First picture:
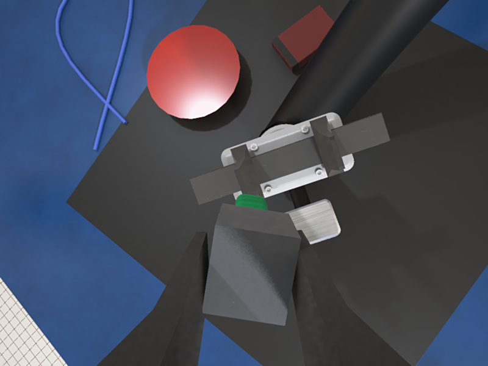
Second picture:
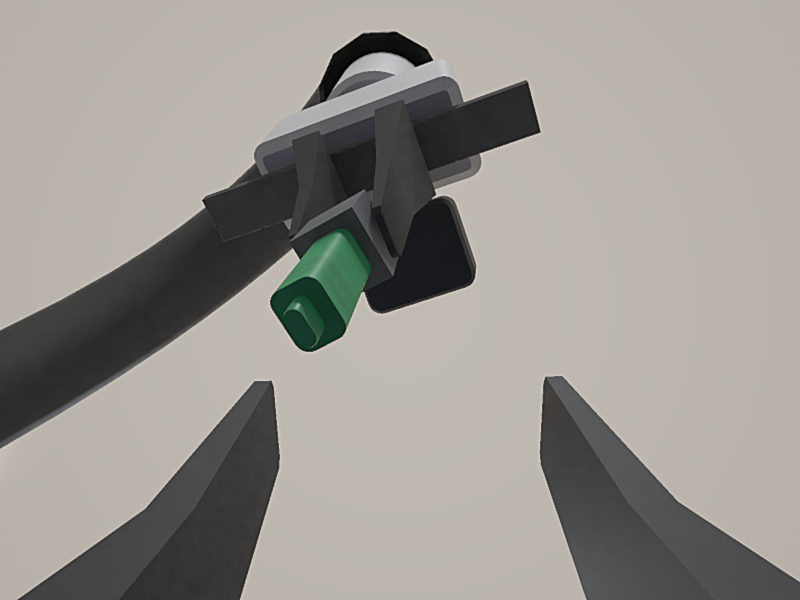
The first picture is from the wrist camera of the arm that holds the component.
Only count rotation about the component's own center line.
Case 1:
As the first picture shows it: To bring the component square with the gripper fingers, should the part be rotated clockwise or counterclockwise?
counterclockwise
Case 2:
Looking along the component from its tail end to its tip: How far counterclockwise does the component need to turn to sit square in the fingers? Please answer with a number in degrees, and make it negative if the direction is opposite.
10
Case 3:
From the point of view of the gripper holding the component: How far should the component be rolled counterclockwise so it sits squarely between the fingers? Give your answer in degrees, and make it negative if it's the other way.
10
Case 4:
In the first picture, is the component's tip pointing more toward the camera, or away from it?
away
